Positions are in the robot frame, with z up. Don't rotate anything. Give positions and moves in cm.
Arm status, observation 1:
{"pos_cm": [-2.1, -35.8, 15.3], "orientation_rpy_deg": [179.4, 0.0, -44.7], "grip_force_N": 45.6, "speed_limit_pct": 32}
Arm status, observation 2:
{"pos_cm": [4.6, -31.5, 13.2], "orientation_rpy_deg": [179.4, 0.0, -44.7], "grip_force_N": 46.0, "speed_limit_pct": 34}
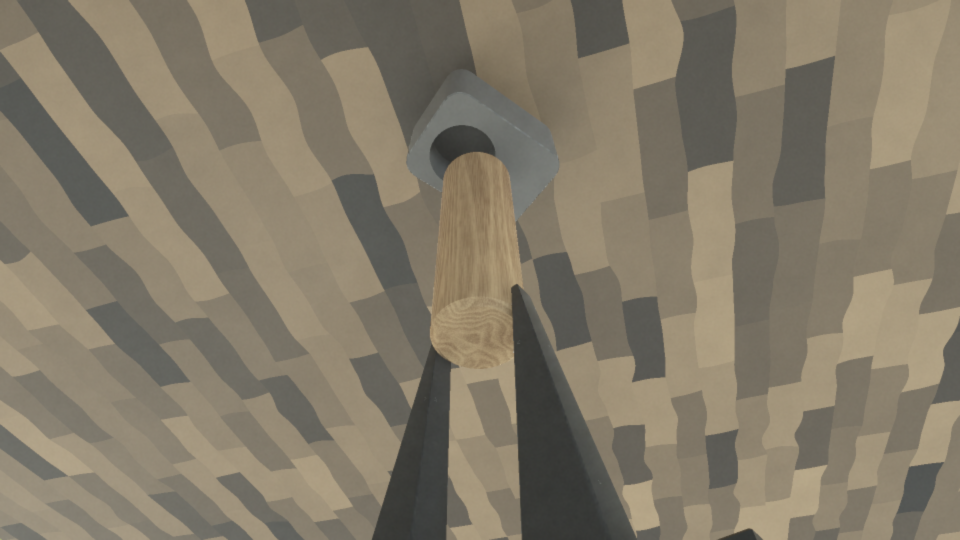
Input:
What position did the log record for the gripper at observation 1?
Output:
[-2.1, -35.8, 15.3]
